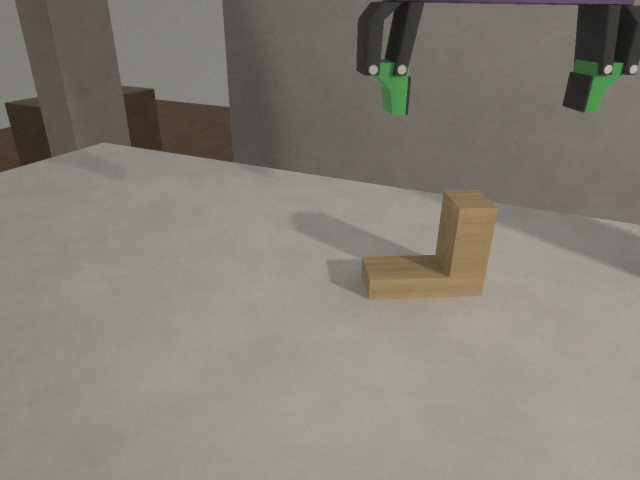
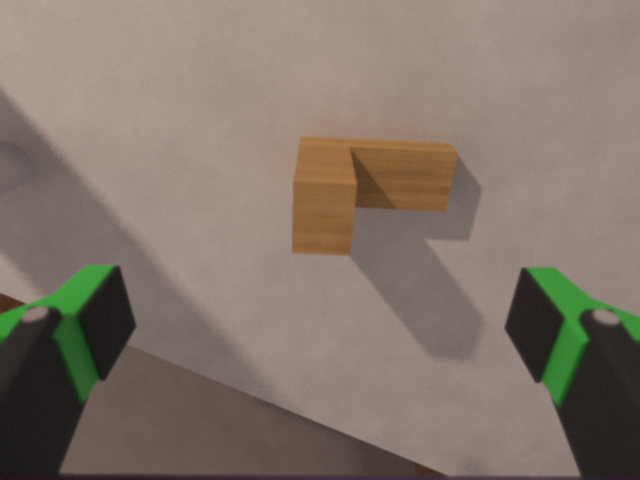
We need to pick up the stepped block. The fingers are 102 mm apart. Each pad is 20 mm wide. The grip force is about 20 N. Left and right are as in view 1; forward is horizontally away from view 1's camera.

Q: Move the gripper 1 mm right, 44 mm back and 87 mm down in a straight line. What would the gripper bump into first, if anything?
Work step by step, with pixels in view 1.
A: Path of the gripper's tip: [489, 110] to [489, 280]
Height above the table: 119 mm to 32 mm
Nothing is in the way.
Answer: Nothing
